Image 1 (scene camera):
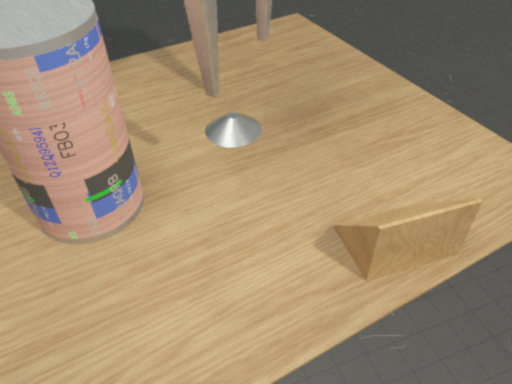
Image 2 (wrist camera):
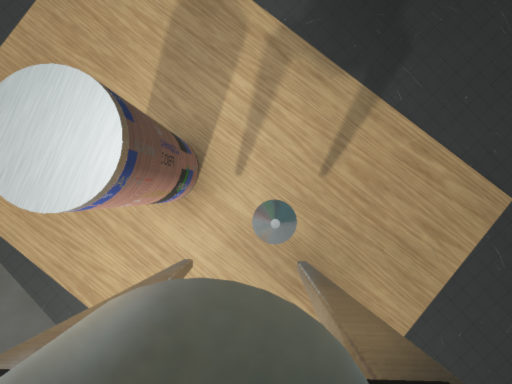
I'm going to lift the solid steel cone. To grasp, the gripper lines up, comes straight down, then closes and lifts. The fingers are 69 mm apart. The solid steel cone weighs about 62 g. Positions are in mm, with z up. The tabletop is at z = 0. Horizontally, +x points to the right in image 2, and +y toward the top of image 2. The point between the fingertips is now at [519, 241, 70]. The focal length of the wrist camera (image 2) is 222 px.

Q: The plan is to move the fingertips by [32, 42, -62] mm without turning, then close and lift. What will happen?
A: The fingers miss it, and close on air.
